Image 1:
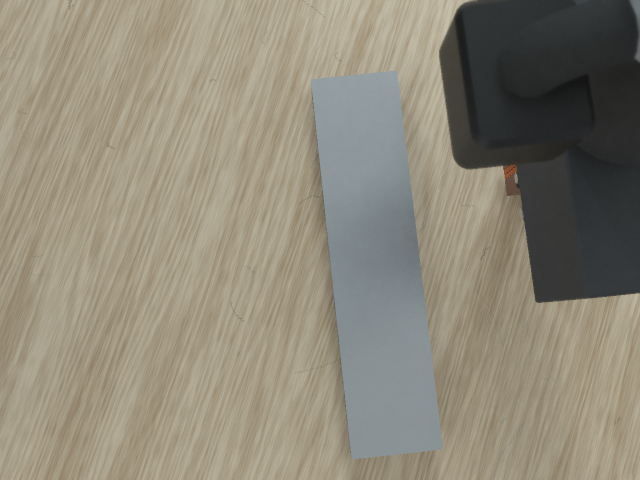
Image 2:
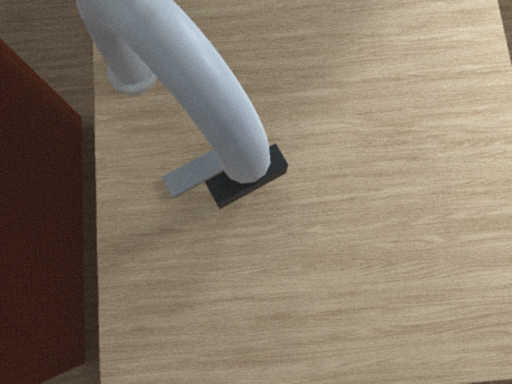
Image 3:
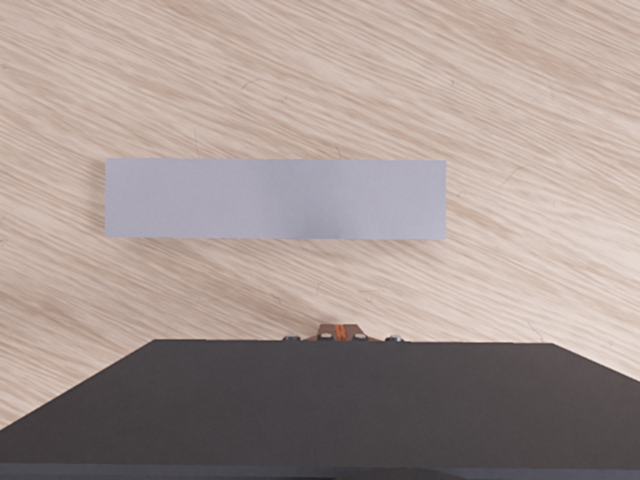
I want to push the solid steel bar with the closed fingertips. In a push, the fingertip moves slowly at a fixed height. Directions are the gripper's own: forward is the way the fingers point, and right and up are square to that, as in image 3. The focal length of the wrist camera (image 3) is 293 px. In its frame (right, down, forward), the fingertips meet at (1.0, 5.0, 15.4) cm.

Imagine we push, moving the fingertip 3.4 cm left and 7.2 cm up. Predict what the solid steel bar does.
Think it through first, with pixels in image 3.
The push goes from (338, 334) to (274, 197).
In image 3, it goes mostly up.
The center of mass is at (277, 200).
The push's line passes through the center of mass.
Pushing up, through the center of mass, slides it with almost no turn.
Answer: It slides along with almost no turn.
